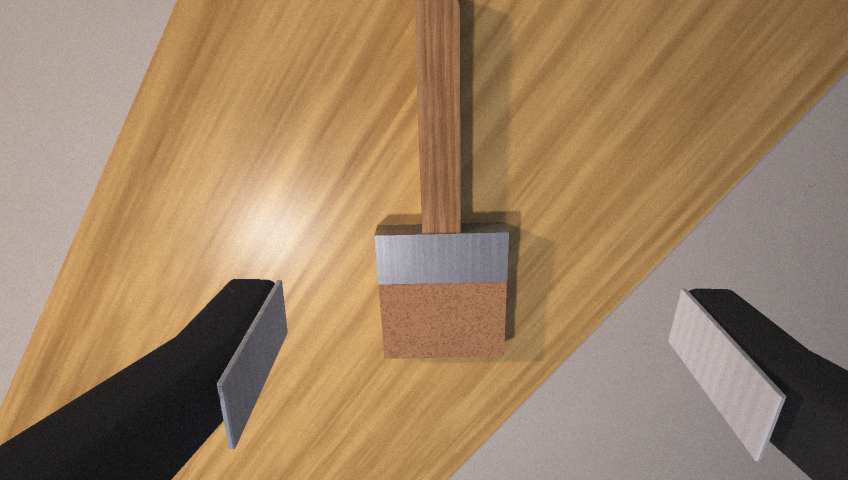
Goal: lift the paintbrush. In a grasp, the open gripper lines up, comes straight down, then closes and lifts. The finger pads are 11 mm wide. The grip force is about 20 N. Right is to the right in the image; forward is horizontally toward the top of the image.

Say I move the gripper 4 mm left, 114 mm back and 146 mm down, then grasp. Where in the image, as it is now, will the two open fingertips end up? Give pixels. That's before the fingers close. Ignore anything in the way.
(373, 346) and (506, 349)

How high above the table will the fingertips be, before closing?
3 mm

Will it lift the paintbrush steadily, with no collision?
Yes

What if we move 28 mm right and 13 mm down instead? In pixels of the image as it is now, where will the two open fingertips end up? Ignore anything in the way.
(436, 275) and (784, 283)

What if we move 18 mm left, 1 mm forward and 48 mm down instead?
(266, 210) and (532, 215)

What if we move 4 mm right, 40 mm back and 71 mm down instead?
(362, 299) and (571, 303)

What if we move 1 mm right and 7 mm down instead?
(298, 287) and (661, 295)

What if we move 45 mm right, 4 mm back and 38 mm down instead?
(500, 244) and (782, 250)

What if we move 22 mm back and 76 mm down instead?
(351, 244) and (563, 248)
